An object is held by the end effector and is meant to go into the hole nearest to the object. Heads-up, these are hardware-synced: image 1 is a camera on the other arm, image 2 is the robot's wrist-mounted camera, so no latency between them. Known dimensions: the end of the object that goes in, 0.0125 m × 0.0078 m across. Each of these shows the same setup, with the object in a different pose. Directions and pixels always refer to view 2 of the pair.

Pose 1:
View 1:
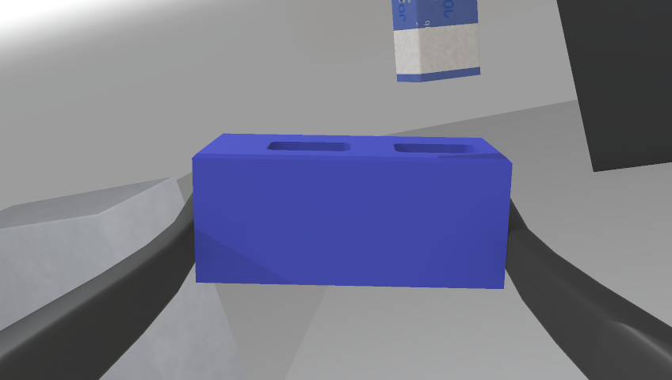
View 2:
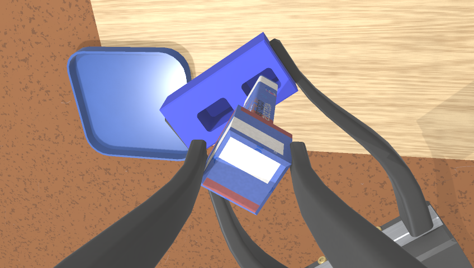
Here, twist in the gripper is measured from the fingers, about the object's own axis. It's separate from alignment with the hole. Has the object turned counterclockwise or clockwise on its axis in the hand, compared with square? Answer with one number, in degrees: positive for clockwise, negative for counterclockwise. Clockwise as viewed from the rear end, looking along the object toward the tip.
28
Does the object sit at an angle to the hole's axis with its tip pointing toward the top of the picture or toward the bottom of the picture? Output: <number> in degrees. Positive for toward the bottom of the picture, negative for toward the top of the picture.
-3
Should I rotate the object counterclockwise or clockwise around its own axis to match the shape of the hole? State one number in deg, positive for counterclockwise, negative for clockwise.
-27
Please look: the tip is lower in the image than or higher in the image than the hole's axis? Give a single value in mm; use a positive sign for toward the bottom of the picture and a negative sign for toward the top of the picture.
-0.2
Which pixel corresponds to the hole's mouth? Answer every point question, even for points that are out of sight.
(261, 85)
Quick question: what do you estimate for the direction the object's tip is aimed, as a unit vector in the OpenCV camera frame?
[0.11, -0.38, 0.92]

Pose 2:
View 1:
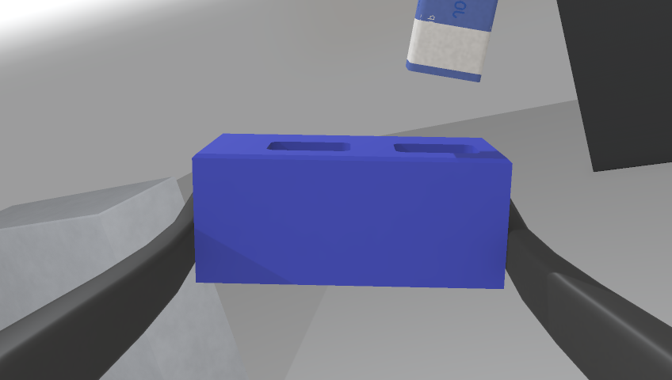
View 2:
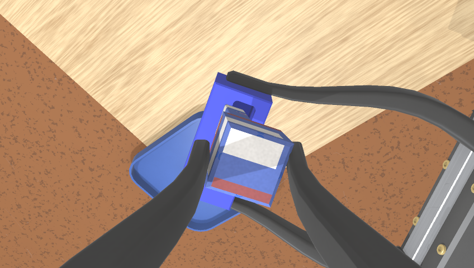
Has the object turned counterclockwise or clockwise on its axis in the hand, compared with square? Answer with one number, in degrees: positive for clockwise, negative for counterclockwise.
18
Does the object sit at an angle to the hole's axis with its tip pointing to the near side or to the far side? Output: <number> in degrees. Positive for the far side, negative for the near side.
7
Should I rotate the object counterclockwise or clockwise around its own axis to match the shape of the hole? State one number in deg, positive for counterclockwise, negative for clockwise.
-1
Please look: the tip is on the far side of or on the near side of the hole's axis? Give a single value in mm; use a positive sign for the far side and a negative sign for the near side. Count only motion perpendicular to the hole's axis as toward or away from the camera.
-2.2
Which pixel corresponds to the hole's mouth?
(239, 119)
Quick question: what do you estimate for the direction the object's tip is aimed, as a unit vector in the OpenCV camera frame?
[-0.09, -0.19, 0.98]
